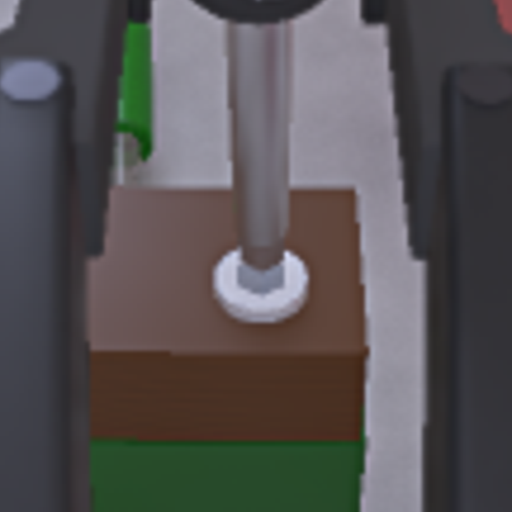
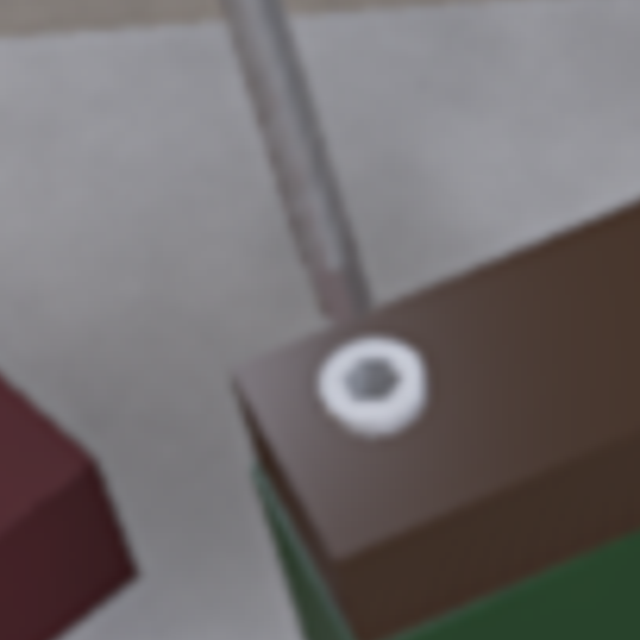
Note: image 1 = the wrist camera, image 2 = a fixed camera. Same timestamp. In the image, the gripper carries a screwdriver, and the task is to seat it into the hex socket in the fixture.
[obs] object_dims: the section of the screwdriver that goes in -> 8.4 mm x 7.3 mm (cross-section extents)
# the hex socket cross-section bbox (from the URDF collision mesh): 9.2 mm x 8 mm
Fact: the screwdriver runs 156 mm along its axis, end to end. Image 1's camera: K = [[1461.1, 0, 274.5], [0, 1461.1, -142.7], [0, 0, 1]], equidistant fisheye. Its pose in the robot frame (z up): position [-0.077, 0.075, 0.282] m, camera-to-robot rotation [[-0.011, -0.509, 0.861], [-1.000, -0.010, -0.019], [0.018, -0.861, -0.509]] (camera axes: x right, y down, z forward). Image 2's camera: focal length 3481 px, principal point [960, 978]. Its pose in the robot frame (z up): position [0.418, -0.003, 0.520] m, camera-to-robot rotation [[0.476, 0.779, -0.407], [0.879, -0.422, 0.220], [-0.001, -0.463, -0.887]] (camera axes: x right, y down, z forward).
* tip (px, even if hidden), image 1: [261, 251]
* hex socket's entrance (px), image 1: [261, 276]
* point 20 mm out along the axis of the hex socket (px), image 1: [262, 192]
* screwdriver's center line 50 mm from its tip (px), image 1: [259, 86]
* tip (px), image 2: [347, 310]
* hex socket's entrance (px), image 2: [371, 380]
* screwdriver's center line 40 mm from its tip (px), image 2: [274, 74]
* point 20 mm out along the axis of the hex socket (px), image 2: [350, 295]
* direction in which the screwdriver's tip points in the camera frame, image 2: [0.13, 0.69, 0.72]
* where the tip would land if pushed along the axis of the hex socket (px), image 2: [359, 357]
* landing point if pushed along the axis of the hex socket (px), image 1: [260, 297]

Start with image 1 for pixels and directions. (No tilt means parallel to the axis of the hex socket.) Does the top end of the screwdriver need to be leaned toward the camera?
No

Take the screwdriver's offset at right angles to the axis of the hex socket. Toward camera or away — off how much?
4.8 mm toward the camera.

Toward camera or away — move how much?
4.8 mm away from the camera.

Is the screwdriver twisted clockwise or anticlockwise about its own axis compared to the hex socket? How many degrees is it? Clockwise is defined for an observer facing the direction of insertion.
Can't tell exactly from this view: probably between 18° clockwise and 13° anticlockwise. A closer look or another angle would help.
